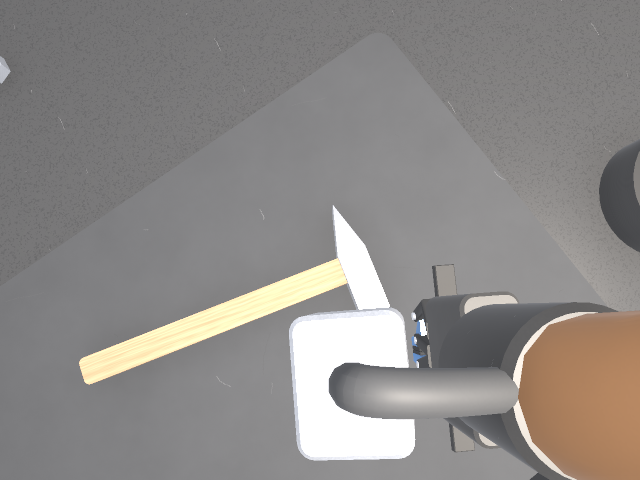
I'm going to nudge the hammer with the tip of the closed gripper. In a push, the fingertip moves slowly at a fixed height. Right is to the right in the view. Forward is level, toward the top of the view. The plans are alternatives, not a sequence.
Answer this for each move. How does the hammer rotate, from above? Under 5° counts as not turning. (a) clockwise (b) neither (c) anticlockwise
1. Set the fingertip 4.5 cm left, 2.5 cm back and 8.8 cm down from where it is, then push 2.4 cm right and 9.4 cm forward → c
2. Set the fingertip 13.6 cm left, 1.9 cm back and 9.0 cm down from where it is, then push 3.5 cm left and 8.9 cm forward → a
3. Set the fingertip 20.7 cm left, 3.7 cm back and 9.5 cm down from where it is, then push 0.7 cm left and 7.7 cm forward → a
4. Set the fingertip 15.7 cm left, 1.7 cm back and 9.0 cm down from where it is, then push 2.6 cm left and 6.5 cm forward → a
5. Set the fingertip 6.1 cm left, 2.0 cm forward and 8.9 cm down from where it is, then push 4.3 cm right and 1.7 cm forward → c
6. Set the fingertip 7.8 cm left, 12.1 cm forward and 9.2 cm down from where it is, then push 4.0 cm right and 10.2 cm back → a
